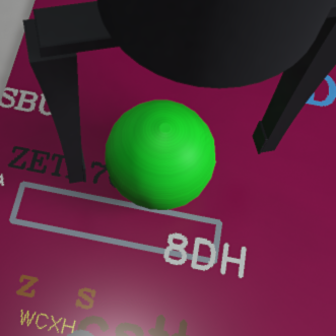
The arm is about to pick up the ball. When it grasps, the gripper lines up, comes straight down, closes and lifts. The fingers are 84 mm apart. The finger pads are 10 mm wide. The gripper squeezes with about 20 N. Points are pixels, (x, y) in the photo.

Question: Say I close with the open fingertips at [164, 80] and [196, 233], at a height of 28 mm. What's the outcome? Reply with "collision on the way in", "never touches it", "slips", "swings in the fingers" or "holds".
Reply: holds
